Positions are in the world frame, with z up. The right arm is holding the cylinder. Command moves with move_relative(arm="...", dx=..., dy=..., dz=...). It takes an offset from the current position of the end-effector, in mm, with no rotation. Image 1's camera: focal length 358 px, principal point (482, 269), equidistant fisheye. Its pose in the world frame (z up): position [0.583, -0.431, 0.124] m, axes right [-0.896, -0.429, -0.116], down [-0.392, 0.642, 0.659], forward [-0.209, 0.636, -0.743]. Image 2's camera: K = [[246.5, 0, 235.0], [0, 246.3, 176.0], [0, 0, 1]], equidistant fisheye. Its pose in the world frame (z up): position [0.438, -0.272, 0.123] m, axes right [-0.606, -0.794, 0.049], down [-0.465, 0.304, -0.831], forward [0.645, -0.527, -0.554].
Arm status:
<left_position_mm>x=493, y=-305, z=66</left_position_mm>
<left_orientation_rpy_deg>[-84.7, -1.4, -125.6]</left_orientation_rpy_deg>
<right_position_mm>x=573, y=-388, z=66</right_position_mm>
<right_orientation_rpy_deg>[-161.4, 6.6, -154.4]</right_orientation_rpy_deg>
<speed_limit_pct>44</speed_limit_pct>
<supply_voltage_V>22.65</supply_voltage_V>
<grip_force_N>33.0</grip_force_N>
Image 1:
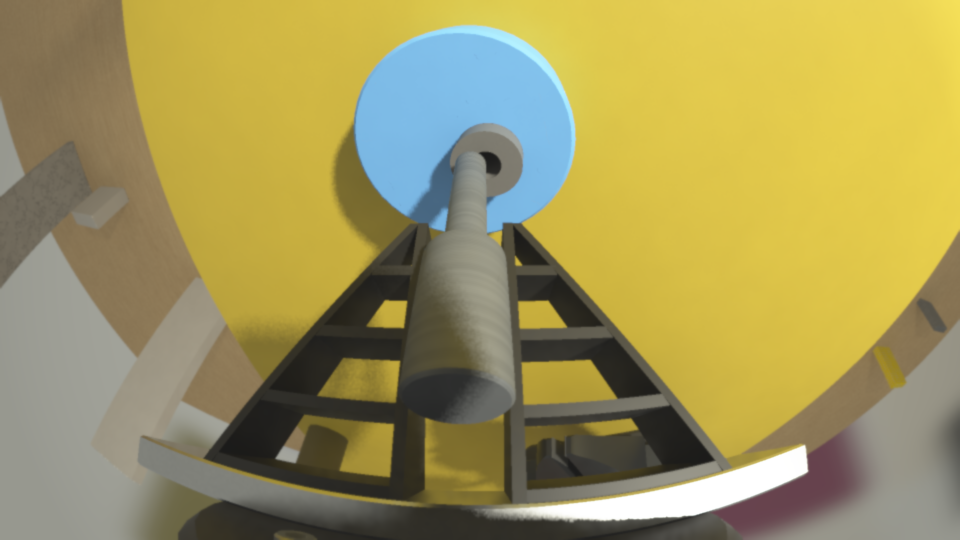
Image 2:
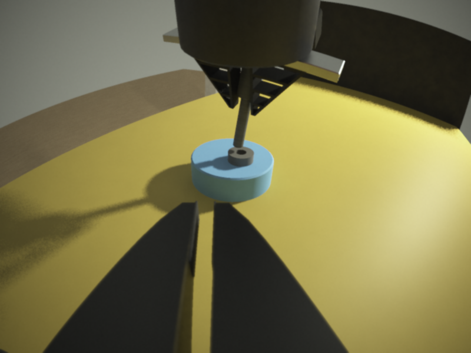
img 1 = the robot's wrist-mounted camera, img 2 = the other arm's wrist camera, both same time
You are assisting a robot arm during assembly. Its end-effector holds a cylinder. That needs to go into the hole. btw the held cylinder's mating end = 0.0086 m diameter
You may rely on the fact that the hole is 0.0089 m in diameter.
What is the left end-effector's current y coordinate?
-305
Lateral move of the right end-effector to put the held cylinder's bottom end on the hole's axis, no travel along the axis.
move_relative(arm="right", dx=-4, dy=0, dz=0)
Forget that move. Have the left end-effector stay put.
move_relative(arm="left", dx=0, dy=0, dz=0)
